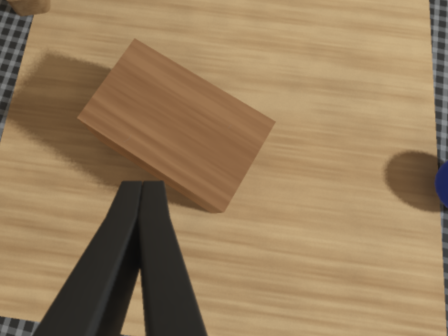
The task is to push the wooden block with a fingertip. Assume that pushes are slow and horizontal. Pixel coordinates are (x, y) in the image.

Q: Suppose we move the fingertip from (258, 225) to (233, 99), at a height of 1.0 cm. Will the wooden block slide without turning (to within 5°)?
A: No.
